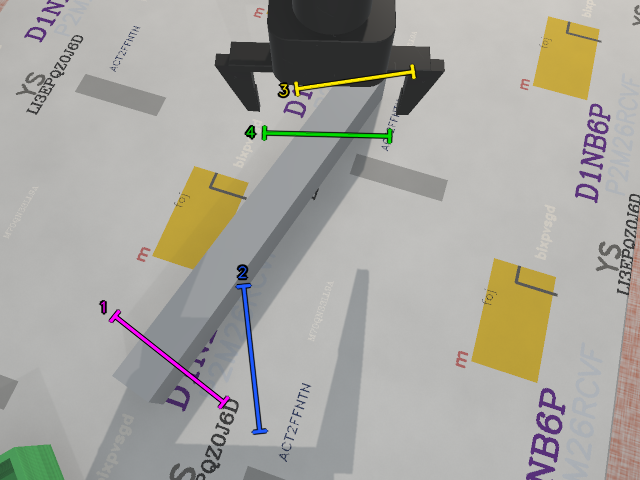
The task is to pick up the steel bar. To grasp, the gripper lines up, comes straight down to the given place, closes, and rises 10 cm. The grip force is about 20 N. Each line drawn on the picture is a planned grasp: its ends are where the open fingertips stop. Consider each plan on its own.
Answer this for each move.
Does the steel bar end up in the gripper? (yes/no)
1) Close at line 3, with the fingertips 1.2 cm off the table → no
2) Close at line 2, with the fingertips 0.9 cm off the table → no
